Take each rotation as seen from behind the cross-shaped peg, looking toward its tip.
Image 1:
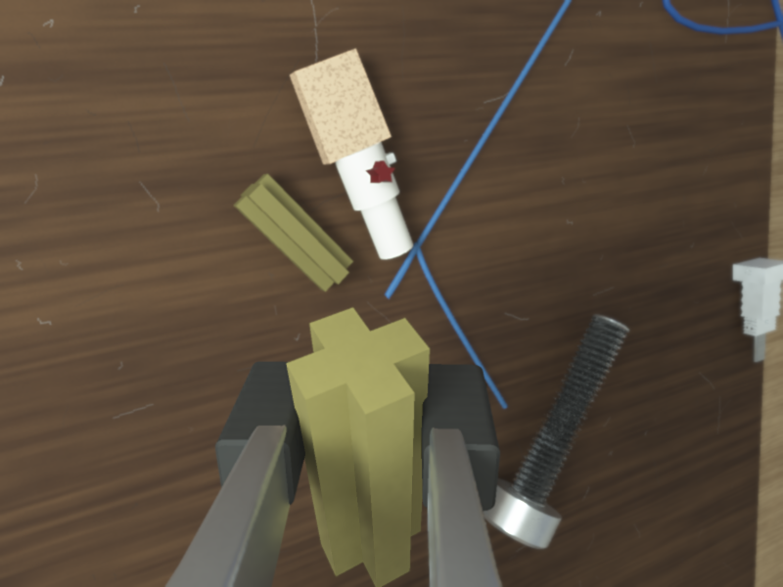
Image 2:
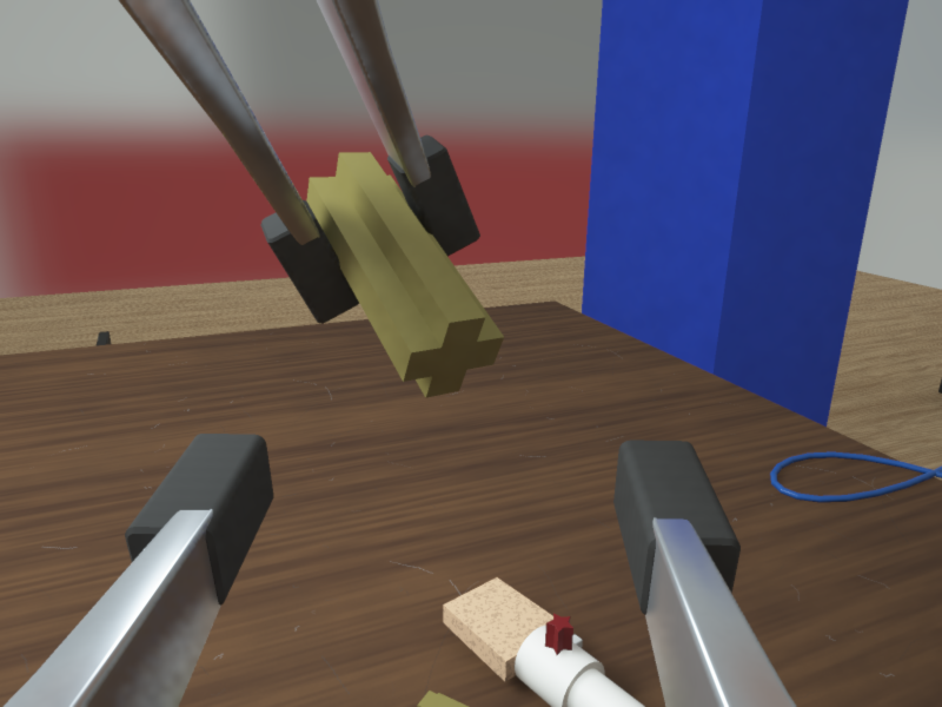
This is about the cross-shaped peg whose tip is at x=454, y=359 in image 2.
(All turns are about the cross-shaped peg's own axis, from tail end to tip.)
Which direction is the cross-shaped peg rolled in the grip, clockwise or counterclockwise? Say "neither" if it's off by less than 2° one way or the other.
Counterclockwise
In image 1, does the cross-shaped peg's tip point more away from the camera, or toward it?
Away
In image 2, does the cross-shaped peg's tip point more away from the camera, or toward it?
Toward
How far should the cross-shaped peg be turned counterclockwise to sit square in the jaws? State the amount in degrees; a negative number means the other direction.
-30
